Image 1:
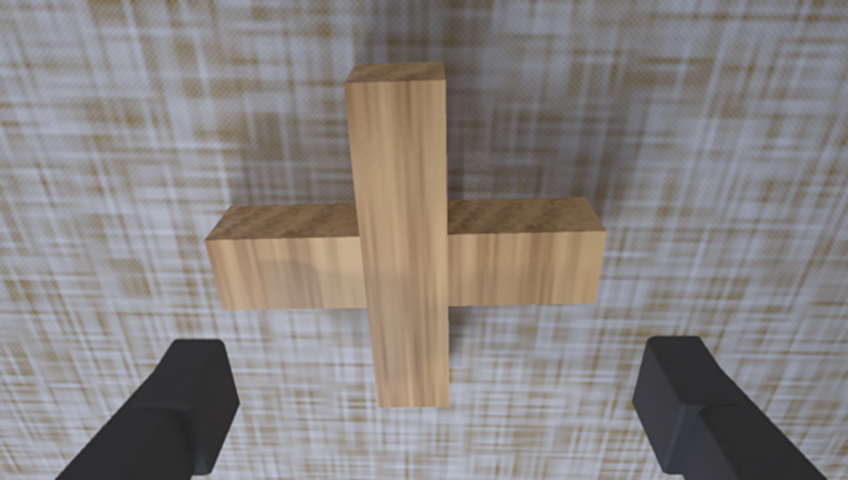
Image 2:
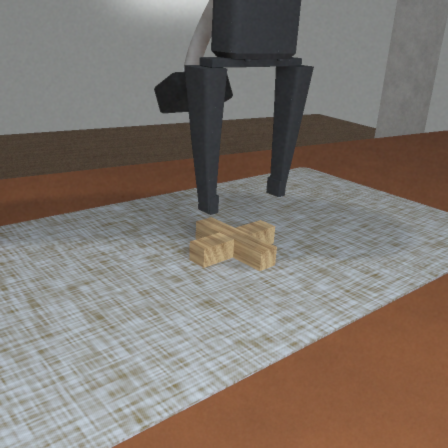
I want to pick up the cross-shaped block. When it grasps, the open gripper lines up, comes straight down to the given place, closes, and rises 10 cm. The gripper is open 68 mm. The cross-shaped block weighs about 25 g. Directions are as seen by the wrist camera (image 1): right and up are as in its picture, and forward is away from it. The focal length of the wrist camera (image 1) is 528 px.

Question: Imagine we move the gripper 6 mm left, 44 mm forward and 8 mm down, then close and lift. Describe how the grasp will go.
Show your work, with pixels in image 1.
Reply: Open fingertips: (273, 362) and (544, 361)
Their height above the table: 10 mm
Way in: clear.
The fingers overlap it by 7 mm from their tips.
Width at the pads: 17 mm
Once gripped, the pads press on it head-on.
Weight: about 25 g
Center of mass: (406, 252), 31 mm horizontally from the middle of where it's gripped
The pads can hold that.
Answer: It's held firmly, and lifts cleanly.
